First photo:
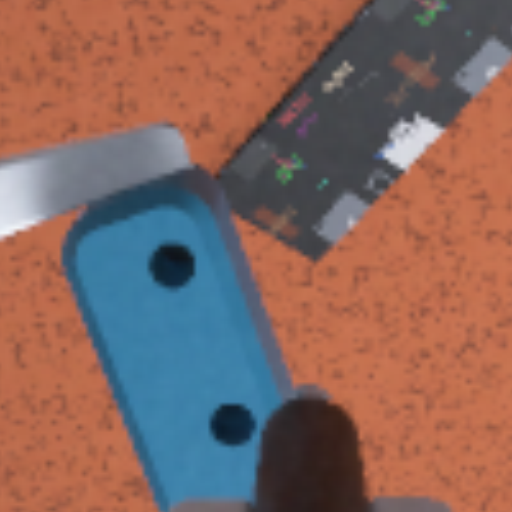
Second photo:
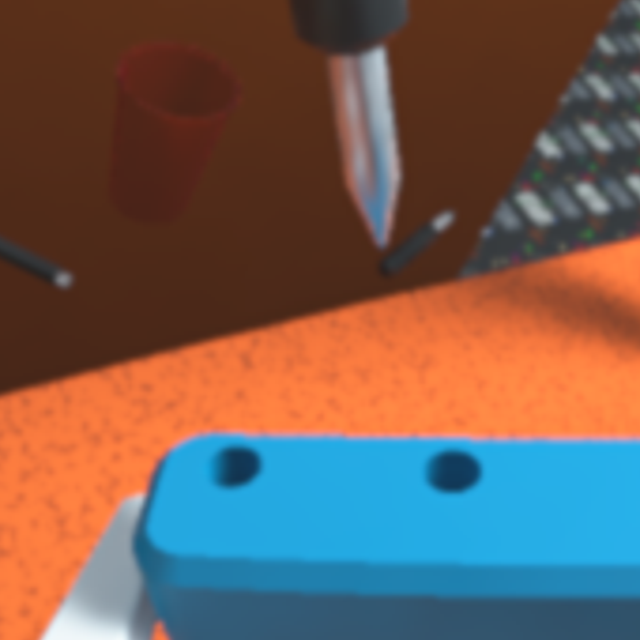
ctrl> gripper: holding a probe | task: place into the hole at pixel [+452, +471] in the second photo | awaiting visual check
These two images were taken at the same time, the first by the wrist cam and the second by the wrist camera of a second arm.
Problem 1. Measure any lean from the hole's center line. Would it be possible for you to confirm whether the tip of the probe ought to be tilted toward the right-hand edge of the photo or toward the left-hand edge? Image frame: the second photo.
It ought to be tilted toward the left-hand edge.
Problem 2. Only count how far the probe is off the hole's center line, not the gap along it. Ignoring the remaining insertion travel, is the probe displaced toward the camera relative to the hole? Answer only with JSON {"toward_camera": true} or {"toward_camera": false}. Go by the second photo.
{"toward_camera": false}
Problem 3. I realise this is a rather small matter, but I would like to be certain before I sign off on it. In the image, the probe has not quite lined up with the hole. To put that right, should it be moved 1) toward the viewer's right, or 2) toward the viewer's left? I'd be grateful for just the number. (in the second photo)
1
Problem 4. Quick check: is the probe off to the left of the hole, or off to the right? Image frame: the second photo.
It's off to the left.
